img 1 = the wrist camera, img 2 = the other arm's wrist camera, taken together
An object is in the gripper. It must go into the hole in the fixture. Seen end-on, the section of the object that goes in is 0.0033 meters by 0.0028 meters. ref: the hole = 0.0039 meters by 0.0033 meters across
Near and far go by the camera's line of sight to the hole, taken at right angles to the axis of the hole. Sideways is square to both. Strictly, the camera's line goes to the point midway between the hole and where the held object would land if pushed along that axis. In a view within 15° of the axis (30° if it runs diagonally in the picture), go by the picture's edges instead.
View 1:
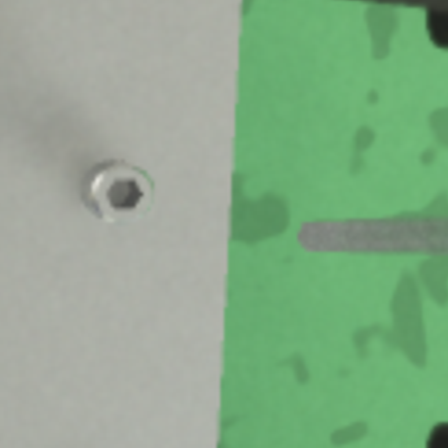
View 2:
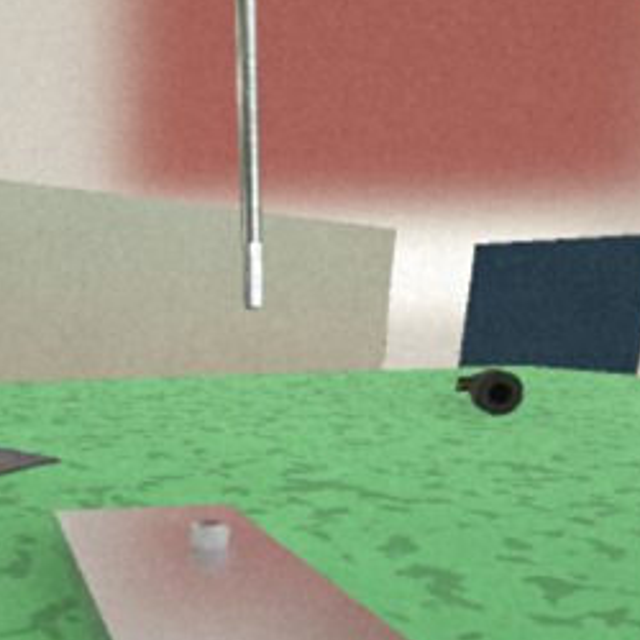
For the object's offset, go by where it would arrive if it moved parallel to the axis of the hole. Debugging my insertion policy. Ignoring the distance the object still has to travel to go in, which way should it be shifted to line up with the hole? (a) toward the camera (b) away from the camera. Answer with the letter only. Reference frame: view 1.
a

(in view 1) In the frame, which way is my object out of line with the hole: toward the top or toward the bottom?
top

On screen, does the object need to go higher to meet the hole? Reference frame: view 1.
No

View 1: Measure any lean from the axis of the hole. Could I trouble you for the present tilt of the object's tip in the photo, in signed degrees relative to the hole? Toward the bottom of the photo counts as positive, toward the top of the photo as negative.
+7°

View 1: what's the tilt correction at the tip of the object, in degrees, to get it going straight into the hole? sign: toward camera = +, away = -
+5°

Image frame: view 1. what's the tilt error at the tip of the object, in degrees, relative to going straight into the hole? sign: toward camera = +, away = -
-5°
